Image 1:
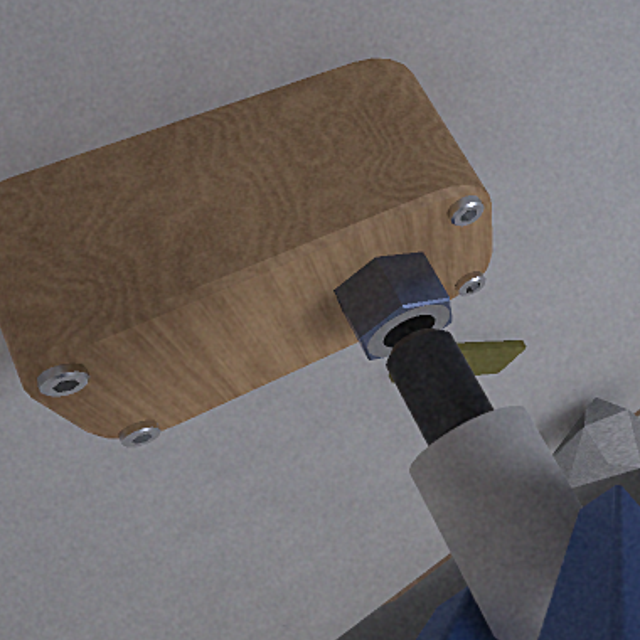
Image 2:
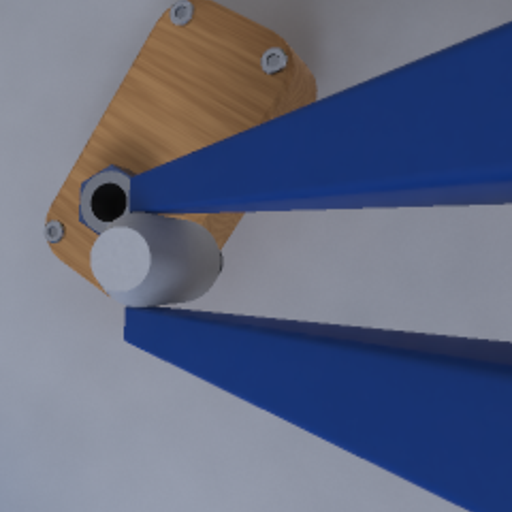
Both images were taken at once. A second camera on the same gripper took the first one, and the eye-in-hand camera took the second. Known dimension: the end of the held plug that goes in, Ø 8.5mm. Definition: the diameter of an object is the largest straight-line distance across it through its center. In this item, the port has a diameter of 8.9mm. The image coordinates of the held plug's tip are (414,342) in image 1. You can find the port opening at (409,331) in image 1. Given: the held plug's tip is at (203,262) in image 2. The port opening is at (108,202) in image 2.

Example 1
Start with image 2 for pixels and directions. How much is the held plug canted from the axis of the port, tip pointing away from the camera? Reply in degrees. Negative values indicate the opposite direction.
0

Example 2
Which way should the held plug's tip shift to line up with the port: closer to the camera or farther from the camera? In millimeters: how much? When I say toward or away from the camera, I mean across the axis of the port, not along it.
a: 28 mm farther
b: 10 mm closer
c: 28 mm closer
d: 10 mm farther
a
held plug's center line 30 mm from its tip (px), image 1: (537,565)
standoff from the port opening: 15 mm
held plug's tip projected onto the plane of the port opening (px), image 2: (225,262)
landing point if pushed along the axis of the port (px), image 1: (360,245)

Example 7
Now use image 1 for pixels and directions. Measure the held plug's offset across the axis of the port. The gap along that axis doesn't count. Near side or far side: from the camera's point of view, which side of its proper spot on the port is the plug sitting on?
Near side

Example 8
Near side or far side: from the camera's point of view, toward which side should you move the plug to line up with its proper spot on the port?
Far side
